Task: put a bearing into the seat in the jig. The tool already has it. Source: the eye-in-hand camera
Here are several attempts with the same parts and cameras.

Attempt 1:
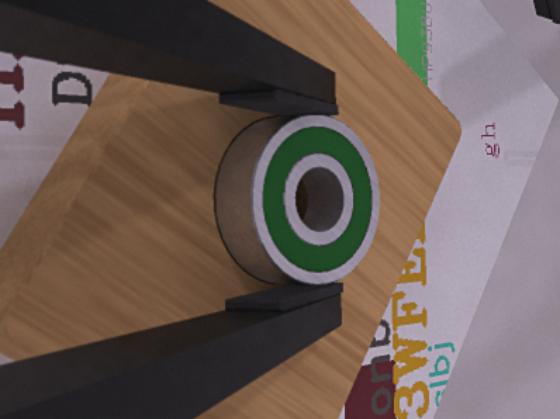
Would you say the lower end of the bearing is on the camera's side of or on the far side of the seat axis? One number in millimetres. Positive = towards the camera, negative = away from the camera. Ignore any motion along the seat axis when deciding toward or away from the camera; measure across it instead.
0.0
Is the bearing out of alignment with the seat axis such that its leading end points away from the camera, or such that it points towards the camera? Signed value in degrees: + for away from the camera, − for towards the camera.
0
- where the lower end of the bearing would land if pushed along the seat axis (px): (283, 200)

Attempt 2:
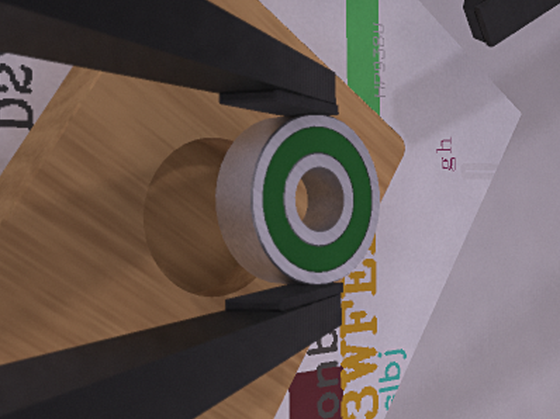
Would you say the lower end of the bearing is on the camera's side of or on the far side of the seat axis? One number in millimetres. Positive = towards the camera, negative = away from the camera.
-2.5
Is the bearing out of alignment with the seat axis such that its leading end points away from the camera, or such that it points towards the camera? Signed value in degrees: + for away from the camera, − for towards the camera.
-3
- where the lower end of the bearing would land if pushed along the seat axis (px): (227, 200)

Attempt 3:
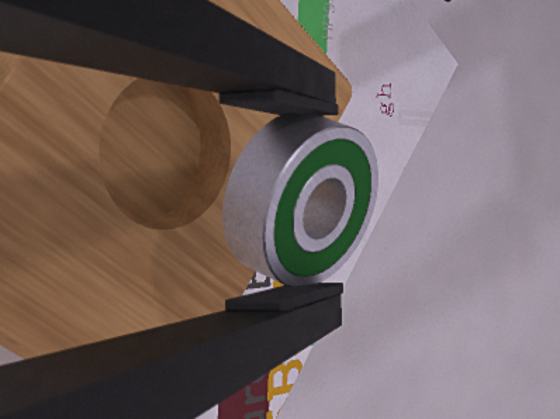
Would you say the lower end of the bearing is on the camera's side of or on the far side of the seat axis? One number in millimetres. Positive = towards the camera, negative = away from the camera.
-5.4
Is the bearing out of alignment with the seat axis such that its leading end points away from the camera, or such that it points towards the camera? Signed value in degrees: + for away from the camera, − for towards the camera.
-7
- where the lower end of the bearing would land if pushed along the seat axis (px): (189, 178)

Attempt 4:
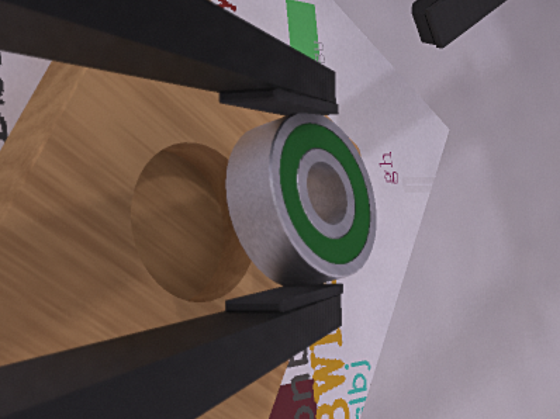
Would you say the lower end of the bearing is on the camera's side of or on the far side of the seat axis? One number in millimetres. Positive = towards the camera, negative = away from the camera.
-2.1
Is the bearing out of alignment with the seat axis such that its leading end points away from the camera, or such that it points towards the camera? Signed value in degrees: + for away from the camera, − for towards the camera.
-7
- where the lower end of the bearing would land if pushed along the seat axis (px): (206, 219)
